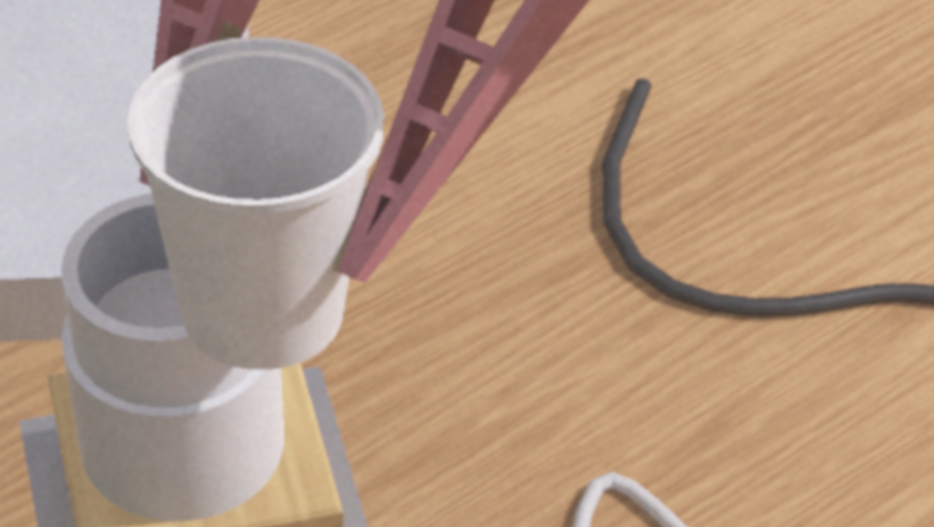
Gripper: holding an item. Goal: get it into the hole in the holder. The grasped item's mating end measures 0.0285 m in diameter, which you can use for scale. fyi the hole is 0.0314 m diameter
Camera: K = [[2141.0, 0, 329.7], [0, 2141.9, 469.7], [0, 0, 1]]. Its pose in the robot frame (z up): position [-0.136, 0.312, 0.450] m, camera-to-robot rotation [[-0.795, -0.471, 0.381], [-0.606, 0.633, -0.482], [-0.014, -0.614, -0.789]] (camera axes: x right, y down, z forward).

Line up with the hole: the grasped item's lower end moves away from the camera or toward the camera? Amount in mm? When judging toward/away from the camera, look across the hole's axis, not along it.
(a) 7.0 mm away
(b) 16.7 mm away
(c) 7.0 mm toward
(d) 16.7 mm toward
b

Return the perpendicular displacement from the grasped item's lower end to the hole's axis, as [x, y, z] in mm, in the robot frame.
[24.0, -0.6, 0.0]

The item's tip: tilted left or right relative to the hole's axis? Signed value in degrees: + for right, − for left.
-1

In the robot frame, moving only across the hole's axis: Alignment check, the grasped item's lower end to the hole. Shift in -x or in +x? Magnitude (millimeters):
+x, 24.0 mm

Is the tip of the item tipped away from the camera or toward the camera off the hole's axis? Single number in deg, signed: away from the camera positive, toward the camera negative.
-2

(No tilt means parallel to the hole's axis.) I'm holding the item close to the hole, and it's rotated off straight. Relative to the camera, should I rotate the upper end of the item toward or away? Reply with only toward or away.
toward

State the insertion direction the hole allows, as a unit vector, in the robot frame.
[0.00, 0.00, -1.00]

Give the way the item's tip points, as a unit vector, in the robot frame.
[-0.01, 0.04, -1.00]
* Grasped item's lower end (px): [262, 311]
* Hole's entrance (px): [162, 264]
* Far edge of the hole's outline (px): [158, 203]
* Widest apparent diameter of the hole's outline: 171 px
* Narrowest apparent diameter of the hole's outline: 124 px
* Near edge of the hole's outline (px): [166, 327]
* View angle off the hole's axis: 44°
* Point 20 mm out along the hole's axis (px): [154, 185]
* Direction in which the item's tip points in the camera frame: [0.00, 0.65, 0.76]
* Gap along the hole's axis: 3.3 mm
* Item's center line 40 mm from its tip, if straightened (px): [252, 147]
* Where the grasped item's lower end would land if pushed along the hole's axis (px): [262, 324]
